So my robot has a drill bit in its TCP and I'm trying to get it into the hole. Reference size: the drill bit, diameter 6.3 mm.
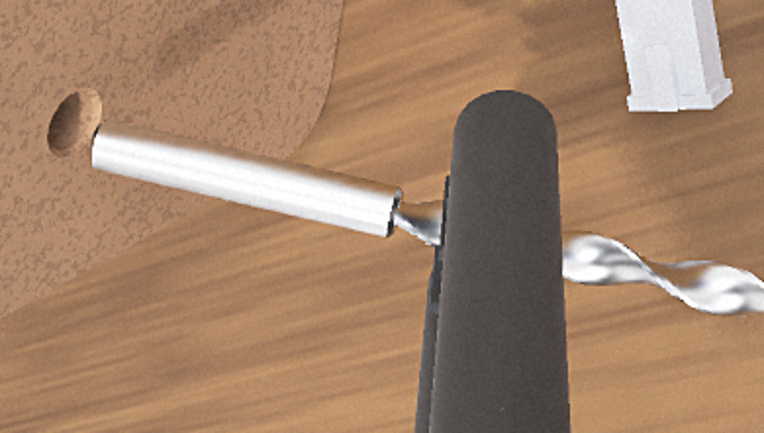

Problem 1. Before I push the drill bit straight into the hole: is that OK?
Not yet. Tilt the drill bit's rear end 13° toward the bottom of the picture and 16° to the near side, pivoting on its leading end. Move the drill bit 0.9 mm toward the top of the picture and 1.5 mm to the far side. Then guide it straight in.
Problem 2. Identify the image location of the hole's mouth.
(75, 122)
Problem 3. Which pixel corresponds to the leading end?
(97, 142)
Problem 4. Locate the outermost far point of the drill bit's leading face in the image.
(102, 147)
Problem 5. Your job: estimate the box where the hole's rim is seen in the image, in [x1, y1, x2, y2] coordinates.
[51, 93, 97, 151]
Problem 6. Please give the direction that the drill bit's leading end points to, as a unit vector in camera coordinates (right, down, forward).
[-0.97, -0.22, 0.03]
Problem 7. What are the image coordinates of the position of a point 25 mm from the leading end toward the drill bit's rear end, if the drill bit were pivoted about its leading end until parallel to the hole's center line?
(264, 225)
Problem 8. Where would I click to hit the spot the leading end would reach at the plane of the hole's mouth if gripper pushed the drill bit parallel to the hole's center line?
(64, 126)
